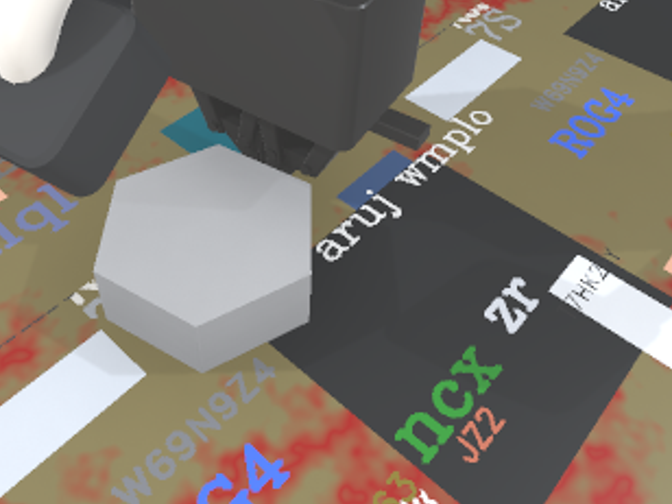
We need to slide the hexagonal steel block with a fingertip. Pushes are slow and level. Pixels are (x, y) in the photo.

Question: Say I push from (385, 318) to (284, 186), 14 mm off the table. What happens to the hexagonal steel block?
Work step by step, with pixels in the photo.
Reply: In the photo, it goes mostly up.
The center of mass is at (210, 249).
The push's line passes right of the center of mass.
Pushing up, right of the center of mass, turns it counterclockwise.
Answer: It slides, and turns counterclockwise by about 55° (seen from above).
